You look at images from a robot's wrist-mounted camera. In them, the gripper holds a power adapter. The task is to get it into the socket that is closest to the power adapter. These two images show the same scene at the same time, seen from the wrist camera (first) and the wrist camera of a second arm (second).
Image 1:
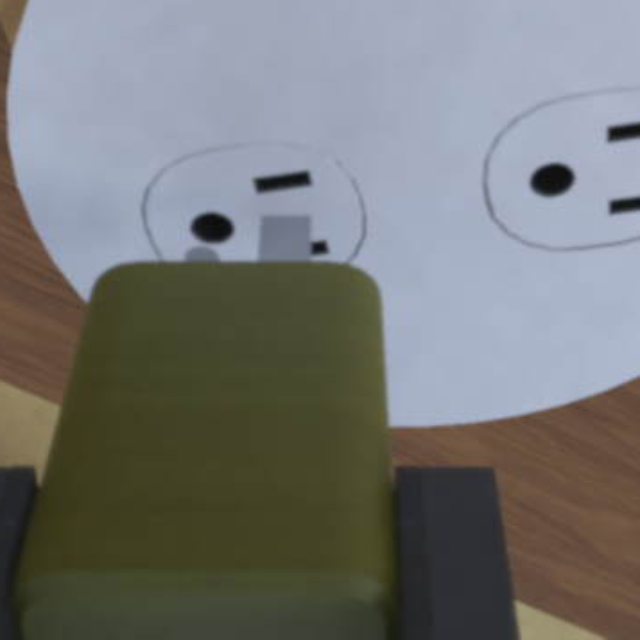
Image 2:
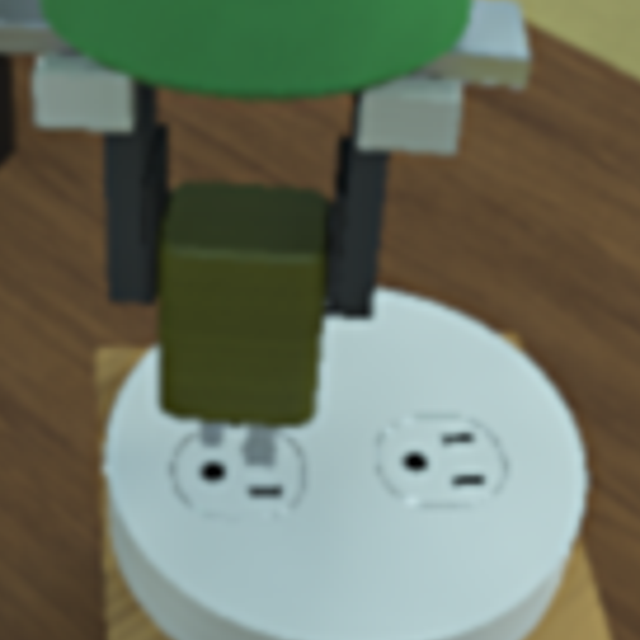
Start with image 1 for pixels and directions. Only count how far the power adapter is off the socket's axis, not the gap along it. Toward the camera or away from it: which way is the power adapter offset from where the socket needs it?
Toward
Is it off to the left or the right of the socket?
left
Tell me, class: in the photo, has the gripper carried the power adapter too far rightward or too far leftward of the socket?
It has carried it too far leftward.
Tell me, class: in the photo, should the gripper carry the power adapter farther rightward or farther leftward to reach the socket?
It should carry it farther rightward.
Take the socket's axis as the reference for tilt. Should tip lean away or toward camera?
toward
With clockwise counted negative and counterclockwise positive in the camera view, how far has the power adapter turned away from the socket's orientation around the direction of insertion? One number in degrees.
-10°
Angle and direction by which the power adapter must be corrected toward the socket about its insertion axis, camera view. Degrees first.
10° counterclockwise
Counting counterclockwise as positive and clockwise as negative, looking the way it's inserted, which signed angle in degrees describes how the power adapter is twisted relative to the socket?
-10°
